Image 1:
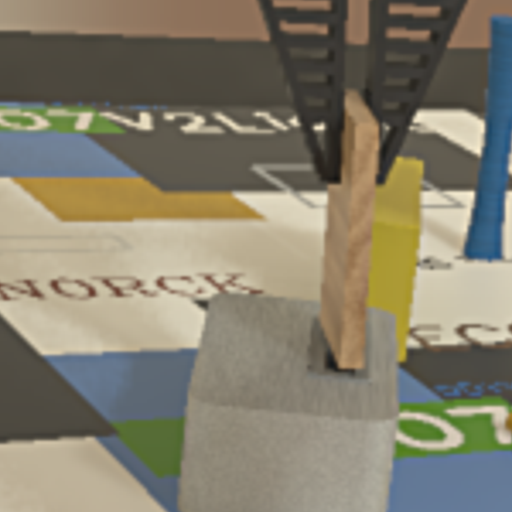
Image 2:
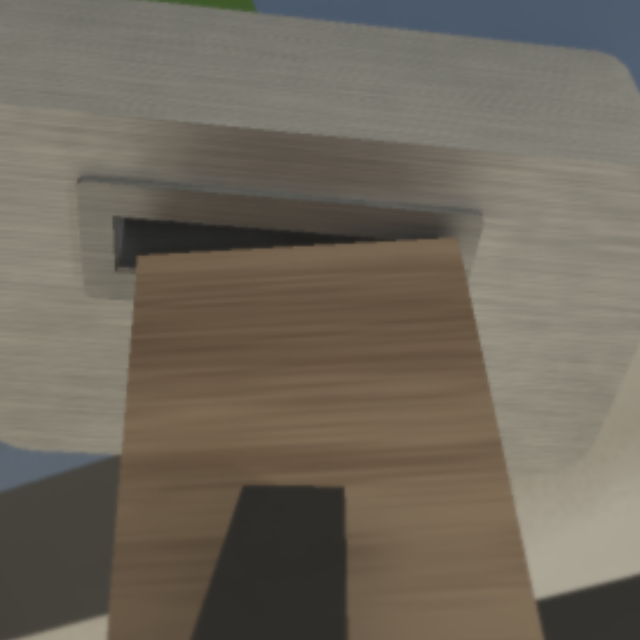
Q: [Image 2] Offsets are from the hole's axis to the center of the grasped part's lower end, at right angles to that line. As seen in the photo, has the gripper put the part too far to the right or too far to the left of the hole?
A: It has put it too far to the right.
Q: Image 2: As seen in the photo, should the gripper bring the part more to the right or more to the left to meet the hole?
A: It should bring it more to the left.
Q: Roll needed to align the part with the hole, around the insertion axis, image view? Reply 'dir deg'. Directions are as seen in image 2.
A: cw 9
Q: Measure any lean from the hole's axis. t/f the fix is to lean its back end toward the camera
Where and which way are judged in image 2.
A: true
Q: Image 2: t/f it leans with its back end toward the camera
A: false
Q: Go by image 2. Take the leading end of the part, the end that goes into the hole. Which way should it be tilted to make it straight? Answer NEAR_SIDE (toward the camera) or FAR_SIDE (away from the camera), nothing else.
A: FAR_SIDE
